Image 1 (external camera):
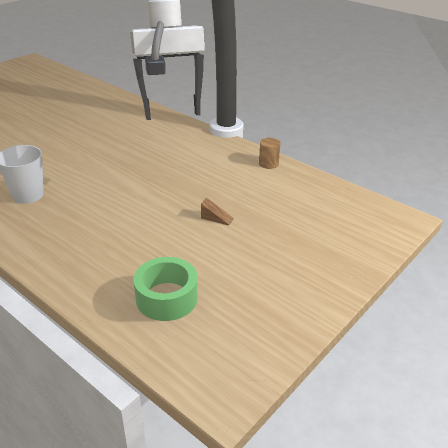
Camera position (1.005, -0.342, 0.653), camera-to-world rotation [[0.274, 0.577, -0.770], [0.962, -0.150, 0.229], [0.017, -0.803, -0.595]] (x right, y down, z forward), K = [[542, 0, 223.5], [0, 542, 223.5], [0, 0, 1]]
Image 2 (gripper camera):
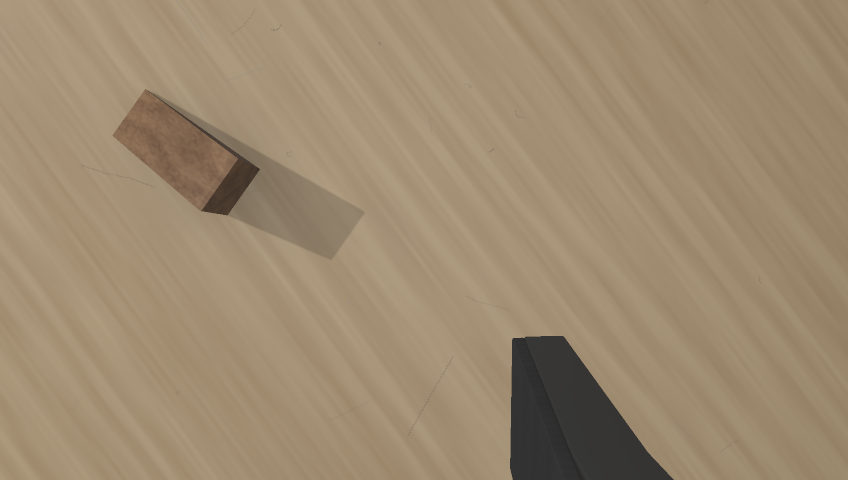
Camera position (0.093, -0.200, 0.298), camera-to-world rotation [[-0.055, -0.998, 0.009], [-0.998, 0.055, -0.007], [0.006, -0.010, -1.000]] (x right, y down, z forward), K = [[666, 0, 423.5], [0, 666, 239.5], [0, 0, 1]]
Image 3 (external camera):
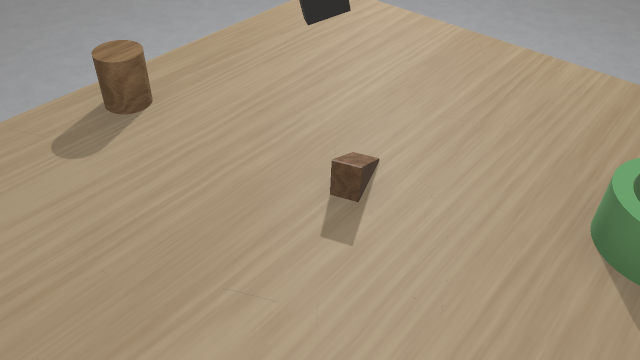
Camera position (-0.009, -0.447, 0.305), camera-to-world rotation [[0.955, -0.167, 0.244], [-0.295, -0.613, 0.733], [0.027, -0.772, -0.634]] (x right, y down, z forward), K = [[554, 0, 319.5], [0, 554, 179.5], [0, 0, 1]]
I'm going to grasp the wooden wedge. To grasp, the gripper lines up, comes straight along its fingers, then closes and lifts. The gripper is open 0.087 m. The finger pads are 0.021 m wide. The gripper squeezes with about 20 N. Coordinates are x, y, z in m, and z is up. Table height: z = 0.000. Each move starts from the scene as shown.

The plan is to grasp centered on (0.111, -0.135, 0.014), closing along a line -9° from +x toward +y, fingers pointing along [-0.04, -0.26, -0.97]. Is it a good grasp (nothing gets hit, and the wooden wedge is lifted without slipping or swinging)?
No

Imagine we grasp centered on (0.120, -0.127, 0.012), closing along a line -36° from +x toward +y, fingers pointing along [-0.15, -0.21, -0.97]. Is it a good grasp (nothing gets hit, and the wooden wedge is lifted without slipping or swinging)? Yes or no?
Yes

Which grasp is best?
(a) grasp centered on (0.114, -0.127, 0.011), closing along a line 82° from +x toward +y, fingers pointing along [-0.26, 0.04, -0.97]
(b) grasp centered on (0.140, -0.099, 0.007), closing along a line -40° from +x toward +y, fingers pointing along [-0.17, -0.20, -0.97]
(b)

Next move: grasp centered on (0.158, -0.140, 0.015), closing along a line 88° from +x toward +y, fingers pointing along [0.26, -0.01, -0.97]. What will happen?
A finger hits the wooden wedge on the way in.

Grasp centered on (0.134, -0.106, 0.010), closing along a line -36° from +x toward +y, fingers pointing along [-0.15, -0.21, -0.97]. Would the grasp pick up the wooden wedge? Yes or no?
Yes
